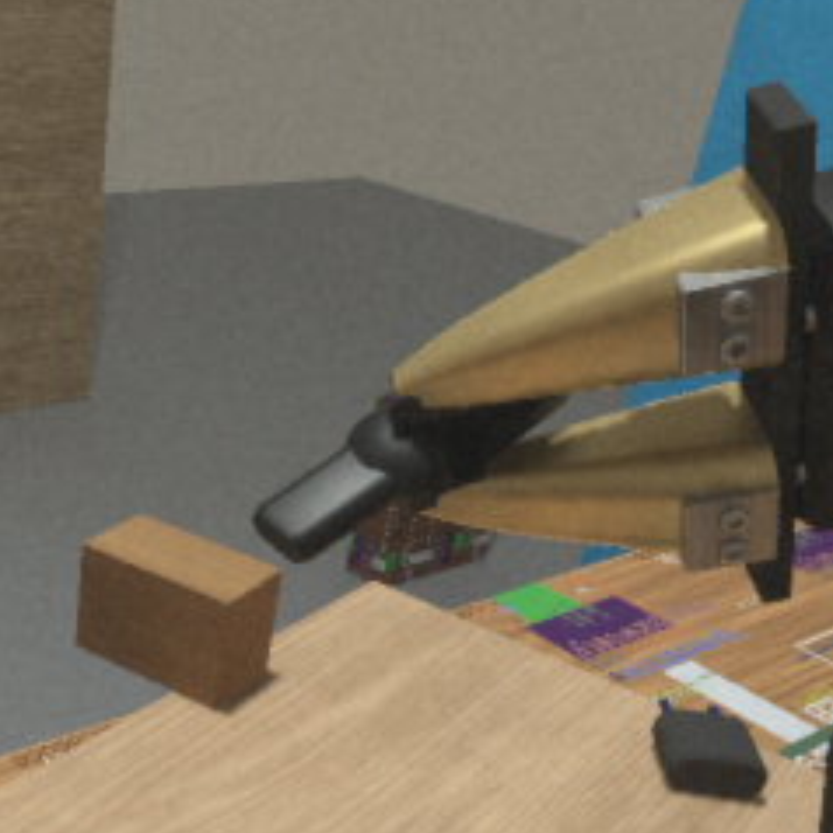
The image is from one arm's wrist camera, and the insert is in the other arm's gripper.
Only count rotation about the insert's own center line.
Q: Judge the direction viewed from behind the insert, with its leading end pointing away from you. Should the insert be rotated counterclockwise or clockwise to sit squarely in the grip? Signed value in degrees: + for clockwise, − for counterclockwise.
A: 13

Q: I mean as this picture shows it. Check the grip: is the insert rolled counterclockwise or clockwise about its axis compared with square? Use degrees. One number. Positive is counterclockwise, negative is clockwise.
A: -13

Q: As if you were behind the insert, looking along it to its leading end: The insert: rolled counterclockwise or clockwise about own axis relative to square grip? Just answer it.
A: counterclockwise

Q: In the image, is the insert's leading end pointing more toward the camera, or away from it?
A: toward

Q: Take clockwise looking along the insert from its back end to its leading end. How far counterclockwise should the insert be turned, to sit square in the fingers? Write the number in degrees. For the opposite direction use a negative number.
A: -13
